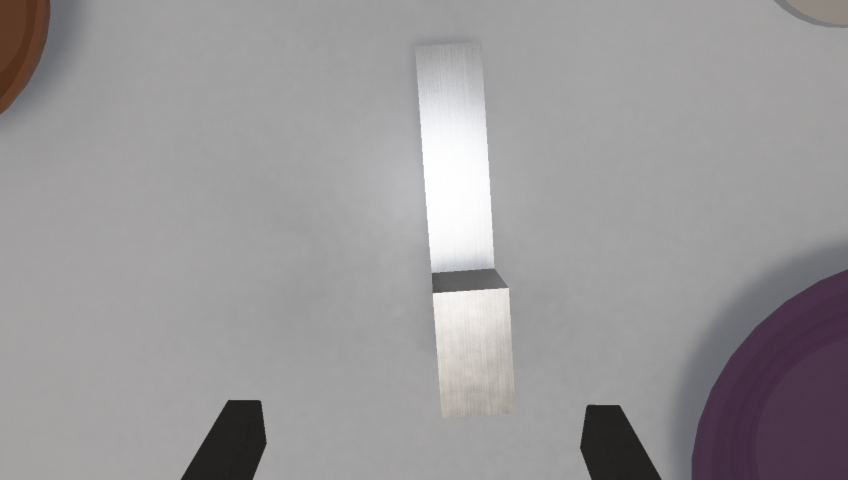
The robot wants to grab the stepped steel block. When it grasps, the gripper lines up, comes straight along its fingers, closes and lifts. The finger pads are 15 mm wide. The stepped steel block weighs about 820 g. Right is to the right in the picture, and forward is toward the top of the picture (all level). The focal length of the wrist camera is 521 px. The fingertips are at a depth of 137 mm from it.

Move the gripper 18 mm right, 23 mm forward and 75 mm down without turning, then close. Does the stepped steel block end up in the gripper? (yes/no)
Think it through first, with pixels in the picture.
Open fingertips: (365, 280) and (575, 283)
Their height above the table: 27 mm
Way in: clear.
The fingers overlap it by 30 mm from their tips.
Width at the pads: 28 mm
Once gripped, the pads press on it head-on.
Weight: about 820 g
Center of mass: (463, 265)
The pads can hold that.
Answer: yes

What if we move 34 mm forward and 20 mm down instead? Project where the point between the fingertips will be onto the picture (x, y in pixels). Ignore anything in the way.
(423, 283)

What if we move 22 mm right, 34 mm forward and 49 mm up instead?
(555, 371)
